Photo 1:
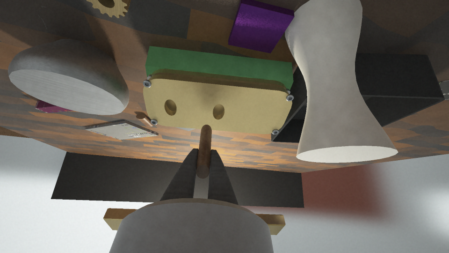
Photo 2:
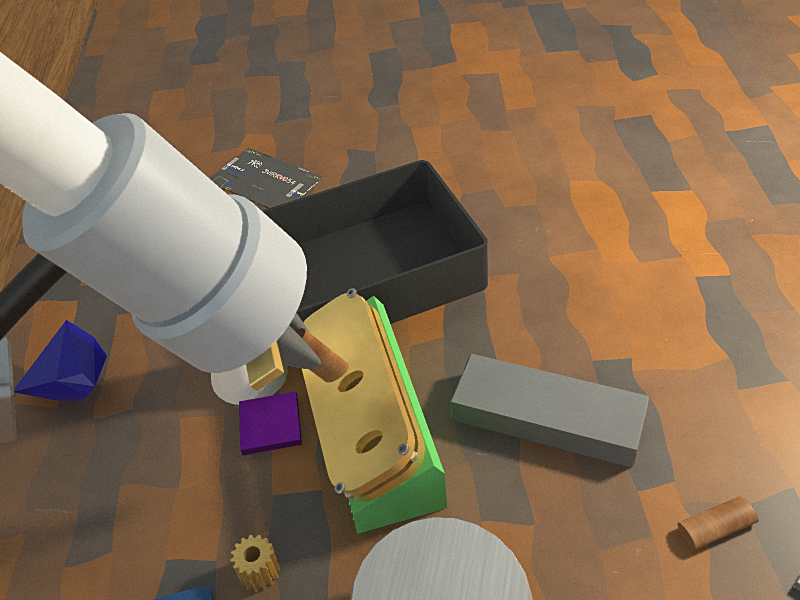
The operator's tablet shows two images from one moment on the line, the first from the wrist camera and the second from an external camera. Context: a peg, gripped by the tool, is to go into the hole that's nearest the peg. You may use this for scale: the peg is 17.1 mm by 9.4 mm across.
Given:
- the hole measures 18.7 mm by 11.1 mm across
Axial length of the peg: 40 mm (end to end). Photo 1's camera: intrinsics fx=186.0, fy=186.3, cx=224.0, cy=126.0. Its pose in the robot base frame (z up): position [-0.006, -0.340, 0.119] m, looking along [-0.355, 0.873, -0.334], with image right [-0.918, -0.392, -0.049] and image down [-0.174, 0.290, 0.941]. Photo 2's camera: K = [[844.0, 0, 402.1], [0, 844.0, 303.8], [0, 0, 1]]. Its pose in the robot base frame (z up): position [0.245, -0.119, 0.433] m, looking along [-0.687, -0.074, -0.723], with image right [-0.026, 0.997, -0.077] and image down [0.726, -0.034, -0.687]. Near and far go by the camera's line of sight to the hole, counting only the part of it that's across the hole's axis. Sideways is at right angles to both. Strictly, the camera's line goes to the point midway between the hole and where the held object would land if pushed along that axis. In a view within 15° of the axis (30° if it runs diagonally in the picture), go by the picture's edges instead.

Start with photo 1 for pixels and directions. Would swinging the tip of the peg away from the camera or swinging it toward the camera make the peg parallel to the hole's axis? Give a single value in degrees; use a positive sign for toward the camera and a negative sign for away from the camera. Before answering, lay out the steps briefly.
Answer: Tip at [206, 131]
30 mm back along its center line: [203, 160]
If it were straight, that would be at [203, 160]
The difference has a component of 0.0 px away from the camera
At about 0.82 px/mm, that's 0.0 / 0.82 = 0.0 mm
Its tail end leans asin(0.0 / 30) = 0° that way
Answer: 0
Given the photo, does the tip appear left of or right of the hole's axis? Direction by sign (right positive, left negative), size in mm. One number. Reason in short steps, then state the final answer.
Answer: Tip at [206, 131], hole at [218, 112]
Gap along the axis ≈ 23.5 mm
Pushed straight in, it lands at [207, 114]
Its miss has a component of 10.5 px left
Scale that way ≈ 1.06 px/mm
Offset = 10.5 / 1.06 = 9.9 mm
Answer: -9.9
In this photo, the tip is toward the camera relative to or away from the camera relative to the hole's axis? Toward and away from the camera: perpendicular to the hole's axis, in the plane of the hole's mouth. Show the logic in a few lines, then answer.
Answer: Photo 1: tip at [206, 131], hole at [218, 112]
Photo 2: tip at [336, 372], hole at [350, 381]
Let g be the gap along the axis, d the offset away from photo 1's camera, and s the offset to the right in photo 1
s ≈ -10.0 mm
In photo 1 it looks 17.2 mm out along the axis: 0.62 g + 0.78 d + 0.04 s = 17.2
In photo 2 it looks 9.0 mm out along the axis: 0.71 g - 0.3 d + 0.64 s = 9.0
Solving: g = 23.4 mm, d = 4.0 mm
Answer: Away
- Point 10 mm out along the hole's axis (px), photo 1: [218, 119]
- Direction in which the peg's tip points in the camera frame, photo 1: [-0.01, -0.68, 0.73]
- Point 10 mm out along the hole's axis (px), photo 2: [340, 373]
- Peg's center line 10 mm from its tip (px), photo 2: [326, 364]
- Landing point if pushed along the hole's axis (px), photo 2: [360, 390]
